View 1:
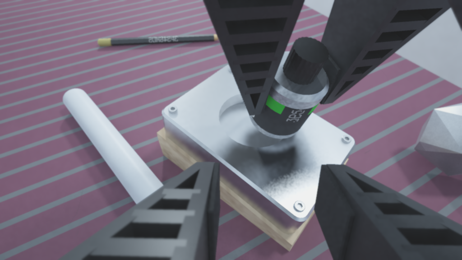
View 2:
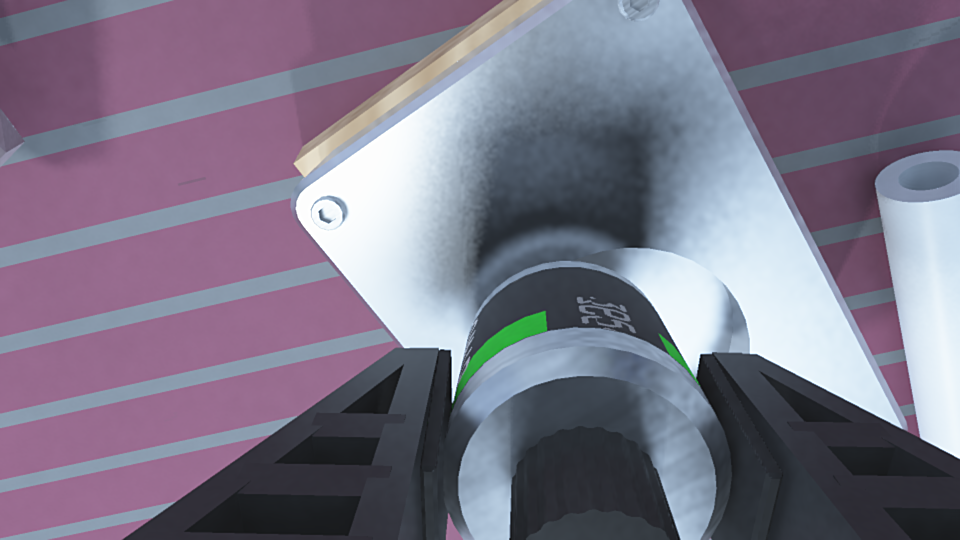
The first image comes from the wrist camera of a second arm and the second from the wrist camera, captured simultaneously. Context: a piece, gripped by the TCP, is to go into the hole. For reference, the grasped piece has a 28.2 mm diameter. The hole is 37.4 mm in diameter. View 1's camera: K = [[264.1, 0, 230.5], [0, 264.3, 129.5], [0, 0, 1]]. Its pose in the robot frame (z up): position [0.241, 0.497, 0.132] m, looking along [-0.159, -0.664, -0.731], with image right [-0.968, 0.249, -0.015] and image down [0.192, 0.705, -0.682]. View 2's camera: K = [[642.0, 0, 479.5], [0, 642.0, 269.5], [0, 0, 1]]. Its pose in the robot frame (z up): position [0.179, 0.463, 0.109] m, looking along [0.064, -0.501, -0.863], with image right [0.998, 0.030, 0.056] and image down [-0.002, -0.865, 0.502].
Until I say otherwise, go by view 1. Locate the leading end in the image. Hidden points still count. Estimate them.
(274, 116)
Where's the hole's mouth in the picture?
(254, 117)
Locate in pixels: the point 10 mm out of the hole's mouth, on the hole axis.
(257, 104)
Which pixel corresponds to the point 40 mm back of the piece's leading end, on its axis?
(305, 59)
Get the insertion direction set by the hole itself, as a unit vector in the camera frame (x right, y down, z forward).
[-0.10, 0.61, 0.79]
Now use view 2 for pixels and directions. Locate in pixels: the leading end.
(564, 351)
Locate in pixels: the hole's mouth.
(623, 363)
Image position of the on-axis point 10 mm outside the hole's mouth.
(636, 402)
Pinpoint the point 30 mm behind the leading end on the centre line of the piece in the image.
(582, 472)
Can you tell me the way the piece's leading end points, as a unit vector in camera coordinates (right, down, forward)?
[0.07, -0.28, 0.96]
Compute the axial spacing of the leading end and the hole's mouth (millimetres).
3 mm
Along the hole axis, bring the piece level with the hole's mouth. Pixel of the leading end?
(562, 340)
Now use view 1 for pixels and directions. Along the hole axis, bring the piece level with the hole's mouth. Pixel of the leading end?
(272, 120)
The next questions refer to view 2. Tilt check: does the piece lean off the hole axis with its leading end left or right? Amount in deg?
0°
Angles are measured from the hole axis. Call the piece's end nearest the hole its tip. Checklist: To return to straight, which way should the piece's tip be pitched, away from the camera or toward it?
The tip should be pitched 7° toward the camera.
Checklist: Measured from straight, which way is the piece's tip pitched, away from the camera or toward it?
The tip is pitched 7° away from the camera.
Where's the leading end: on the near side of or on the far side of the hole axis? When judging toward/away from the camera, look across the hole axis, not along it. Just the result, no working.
Near side
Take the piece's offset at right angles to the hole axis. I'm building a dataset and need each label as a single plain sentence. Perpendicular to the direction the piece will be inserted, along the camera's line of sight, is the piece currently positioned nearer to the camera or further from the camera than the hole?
It is positioned nearer to the camera.
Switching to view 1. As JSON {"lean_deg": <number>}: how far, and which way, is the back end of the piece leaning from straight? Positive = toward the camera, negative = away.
{"lean_deg": 5}
